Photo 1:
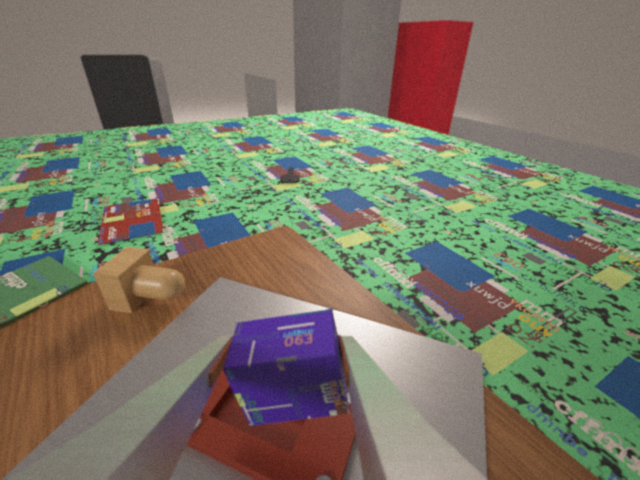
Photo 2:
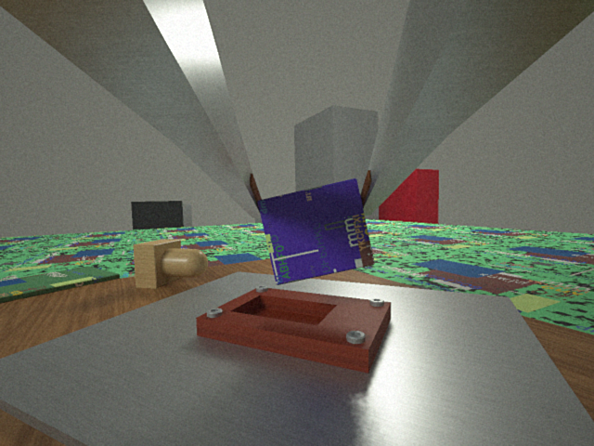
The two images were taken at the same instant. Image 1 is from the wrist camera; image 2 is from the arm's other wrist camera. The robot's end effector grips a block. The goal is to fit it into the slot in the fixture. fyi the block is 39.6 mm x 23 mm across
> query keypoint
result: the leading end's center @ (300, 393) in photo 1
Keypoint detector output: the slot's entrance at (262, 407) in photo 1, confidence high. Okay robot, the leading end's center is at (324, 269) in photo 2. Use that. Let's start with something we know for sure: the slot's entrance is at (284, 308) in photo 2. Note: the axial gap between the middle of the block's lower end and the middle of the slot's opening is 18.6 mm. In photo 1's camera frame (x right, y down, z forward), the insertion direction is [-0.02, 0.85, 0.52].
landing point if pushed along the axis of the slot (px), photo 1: (301, 418)
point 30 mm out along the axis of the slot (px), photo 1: (257, 365)
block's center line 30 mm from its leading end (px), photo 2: (309, 201)

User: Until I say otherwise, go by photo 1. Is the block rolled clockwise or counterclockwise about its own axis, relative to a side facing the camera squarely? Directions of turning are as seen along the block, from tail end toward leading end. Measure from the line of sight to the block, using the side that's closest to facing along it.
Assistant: clockwise

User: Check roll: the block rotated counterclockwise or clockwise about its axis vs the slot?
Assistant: counterclockwise

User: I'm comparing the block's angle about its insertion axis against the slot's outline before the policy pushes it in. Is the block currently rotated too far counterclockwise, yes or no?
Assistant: Yes.
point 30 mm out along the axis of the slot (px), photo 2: (282, 242)
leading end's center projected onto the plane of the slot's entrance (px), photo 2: (324, 312)

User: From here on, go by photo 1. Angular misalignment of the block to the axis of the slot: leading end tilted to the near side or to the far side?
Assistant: near side

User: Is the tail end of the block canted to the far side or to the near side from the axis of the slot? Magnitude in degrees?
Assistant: far side, 3.7°

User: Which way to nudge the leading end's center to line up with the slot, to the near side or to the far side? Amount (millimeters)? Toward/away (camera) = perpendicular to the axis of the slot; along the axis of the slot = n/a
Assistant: far side, 8.1 mm

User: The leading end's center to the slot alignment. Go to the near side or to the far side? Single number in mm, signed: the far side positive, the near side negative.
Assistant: 8.1
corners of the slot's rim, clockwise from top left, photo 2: (229, 311), (260, 294), (337, 304), (317, 325)

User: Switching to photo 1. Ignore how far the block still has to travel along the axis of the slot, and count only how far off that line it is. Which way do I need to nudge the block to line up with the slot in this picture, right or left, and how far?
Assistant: Left, 17.0 mm

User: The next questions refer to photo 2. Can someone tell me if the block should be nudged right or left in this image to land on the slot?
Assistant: It should be nudged left.

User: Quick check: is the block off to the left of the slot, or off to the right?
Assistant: It's off to the right.
